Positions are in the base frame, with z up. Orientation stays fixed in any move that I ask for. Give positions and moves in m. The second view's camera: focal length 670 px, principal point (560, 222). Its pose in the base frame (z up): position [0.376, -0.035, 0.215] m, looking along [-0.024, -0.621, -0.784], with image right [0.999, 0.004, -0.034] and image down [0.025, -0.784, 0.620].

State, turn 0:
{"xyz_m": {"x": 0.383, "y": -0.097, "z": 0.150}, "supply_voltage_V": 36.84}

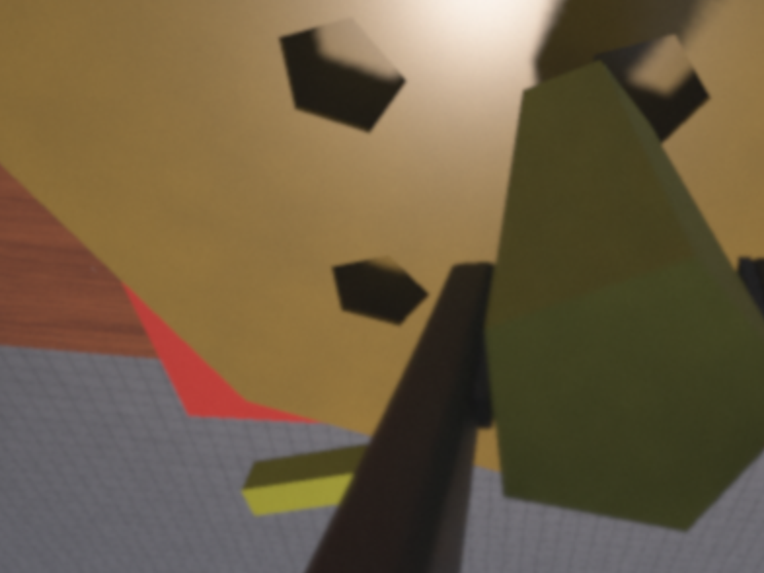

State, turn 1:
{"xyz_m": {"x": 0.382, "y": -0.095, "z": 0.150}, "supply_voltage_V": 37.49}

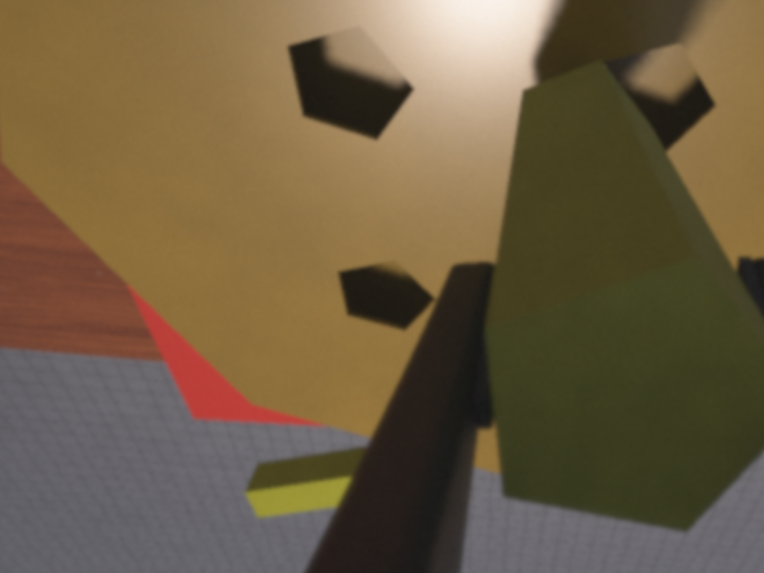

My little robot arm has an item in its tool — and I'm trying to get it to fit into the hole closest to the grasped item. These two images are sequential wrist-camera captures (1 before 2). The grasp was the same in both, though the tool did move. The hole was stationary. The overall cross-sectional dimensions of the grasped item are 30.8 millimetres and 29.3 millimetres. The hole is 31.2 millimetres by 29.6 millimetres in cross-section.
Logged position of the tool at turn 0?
{"x": 0.383, "y": -0.097, "z": 0.150}
